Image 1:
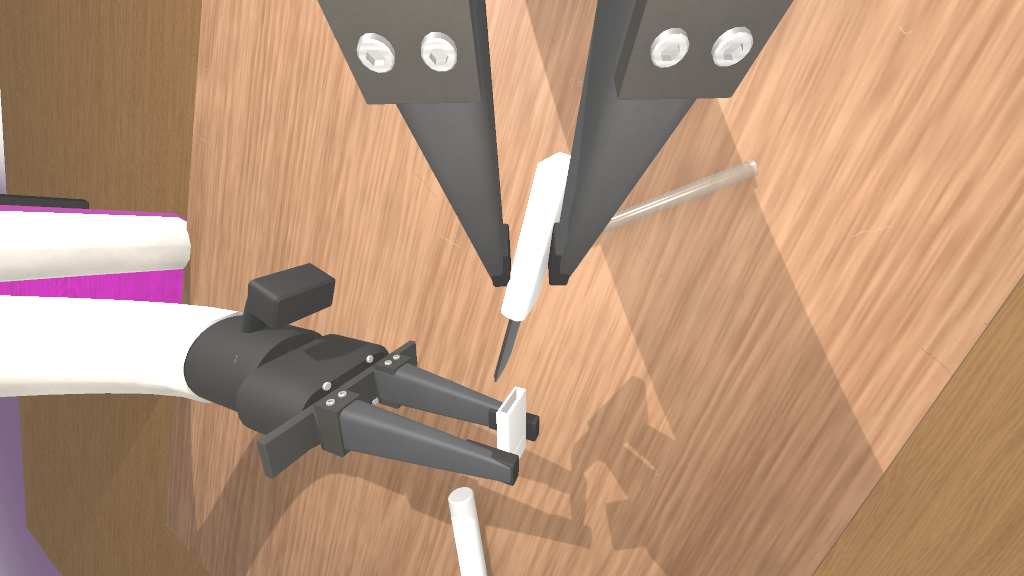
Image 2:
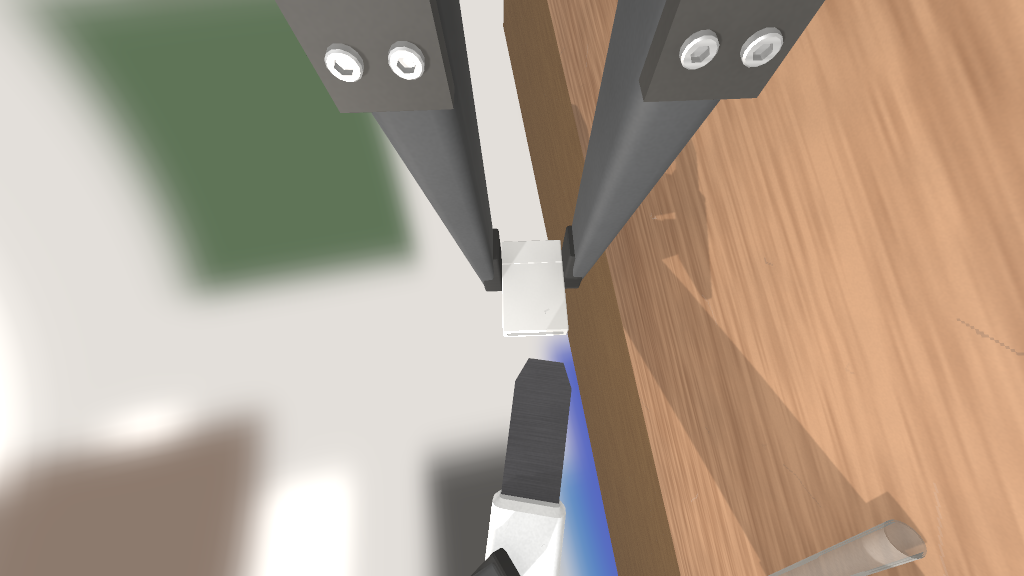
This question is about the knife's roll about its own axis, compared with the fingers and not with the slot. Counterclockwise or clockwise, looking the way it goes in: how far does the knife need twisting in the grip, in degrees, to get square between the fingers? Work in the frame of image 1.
counterclockwise, 22 degrees
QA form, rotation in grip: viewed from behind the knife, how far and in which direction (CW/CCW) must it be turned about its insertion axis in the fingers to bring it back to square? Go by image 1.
22° CCW
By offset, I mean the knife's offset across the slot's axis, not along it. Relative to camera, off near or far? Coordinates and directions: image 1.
Far
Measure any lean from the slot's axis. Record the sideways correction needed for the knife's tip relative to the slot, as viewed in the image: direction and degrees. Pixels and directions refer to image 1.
Right, 13°
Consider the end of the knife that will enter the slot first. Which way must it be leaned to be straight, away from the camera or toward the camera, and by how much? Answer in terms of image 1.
Toward the camera, 17°
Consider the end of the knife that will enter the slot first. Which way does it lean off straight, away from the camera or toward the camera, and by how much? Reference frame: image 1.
Away from the camera, 17°
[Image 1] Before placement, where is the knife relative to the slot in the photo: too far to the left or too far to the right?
It's too far to the left.
